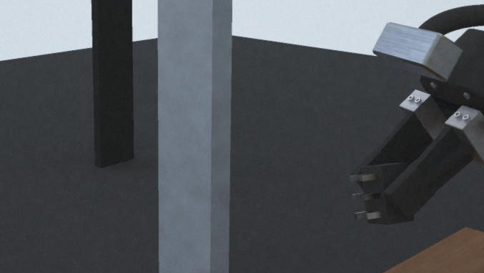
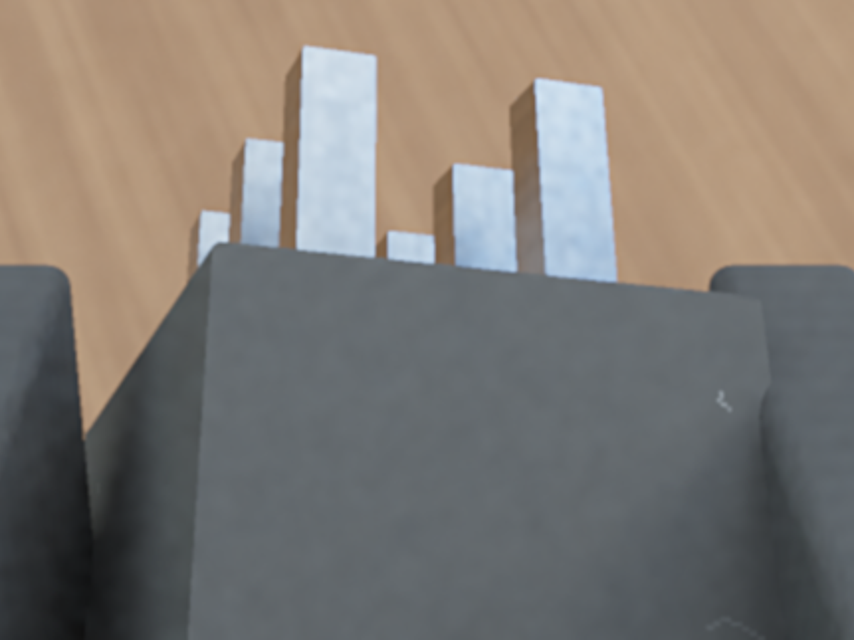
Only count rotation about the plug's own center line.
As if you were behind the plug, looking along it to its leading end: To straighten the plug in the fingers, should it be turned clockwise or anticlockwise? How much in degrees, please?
18 degrees anticlockwise
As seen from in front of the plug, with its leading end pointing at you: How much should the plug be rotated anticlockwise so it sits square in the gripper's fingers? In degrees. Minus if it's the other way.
-18
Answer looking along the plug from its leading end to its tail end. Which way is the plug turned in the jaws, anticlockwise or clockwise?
anticlockwise
